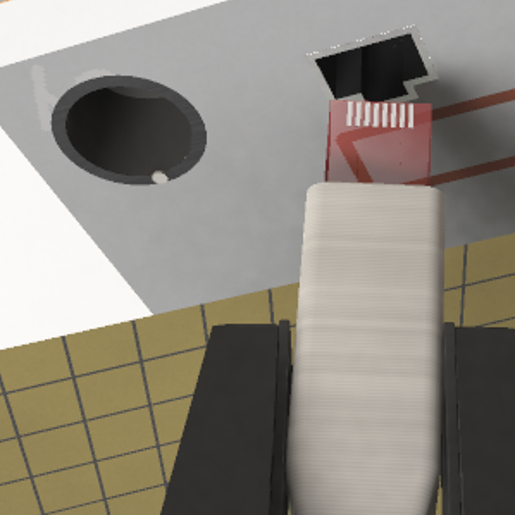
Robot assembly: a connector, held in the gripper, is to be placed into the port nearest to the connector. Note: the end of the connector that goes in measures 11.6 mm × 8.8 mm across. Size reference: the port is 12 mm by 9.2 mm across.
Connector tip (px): (380,119)
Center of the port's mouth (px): (372,67)
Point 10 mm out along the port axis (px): (371,128)

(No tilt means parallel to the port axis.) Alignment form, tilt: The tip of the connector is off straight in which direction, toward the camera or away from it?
The tip is off straight by 3° toward the camera.

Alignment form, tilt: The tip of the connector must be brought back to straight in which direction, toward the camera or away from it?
The tip must be brought back 3° away from the camera.

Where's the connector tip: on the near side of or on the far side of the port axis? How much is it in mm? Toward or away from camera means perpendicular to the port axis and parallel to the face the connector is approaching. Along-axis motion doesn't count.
0 mm

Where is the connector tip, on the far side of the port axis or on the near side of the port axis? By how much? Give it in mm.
0 mm
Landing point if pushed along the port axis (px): (380,69)

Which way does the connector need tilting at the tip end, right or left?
Left

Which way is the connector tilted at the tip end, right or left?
Right
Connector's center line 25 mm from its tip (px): (371,296)

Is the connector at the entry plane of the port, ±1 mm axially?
No
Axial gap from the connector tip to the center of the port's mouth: 8 mm
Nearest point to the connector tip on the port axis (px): (371,117)

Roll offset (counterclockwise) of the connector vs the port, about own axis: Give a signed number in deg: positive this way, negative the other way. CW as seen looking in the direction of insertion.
-21

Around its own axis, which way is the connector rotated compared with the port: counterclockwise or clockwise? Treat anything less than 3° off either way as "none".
Clockwise
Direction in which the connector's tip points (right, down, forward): [0.05, -0.86, 0.50]
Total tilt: 4°
